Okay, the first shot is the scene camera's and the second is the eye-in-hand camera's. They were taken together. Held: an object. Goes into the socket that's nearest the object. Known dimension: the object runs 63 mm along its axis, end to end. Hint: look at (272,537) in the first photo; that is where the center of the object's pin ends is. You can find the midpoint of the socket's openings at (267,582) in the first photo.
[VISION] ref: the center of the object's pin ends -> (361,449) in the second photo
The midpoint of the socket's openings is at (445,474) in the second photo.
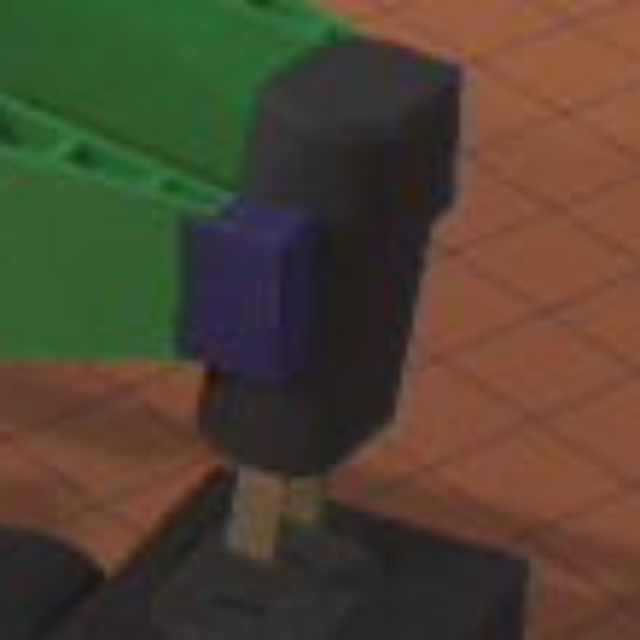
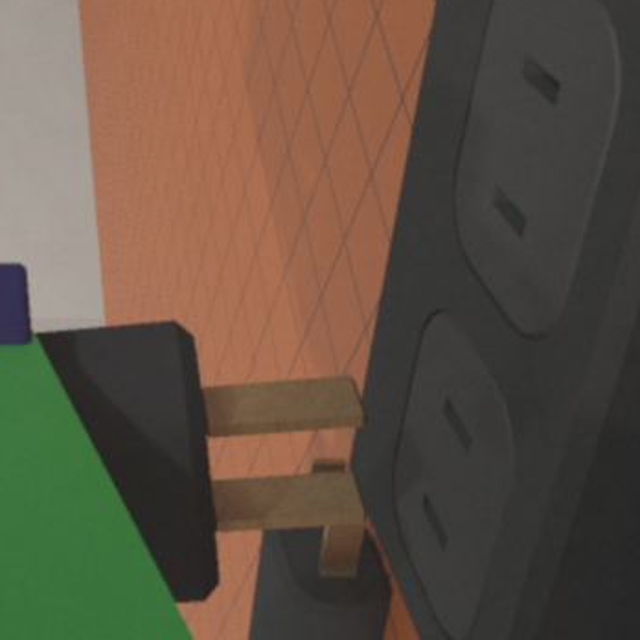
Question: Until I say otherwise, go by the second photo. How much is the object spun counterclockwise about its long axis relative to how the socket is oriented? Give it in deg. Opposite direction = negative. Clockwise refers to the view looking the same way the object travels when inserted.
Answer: 0
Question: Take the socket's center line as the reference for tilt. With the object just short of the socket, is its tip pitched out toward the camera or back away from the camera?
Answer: Out toward the camera
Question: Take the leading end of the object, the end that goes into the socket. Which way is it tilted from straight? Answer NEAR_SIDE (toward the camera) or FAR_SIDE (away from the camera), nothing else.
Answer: NEAR_SIDE
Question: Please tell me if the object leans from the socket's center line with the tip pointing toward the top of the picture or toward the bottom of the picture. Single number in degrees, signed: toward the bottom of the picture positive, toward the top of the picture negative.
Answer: -4
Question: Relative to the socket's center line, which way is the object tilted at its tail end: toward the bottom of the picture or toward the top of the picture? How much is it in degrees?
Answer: 4° down
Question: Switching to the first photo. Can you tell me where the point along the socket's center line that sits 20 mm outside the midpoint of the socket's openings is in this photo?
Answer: (271,449)
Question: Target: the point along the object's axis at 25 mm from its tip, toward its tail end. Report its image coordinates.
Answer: (306,359)
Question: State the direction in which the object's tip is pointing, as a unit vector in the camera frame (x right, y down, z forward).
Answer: [-0.17, 0.84, 0.51]
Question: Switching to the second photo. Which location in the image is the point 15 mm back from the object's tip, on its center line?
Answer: (212,459)
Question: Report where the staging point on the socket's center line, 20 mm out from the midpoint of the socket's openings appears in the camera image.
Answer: (249,475)
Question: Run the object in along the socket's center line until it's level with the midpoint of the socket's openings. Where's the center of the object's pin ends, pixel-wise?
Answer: (443,449)
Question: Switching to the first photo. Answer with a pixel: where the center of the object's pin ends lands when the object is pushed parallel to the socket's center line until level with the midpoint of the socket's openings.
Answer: (270,593)
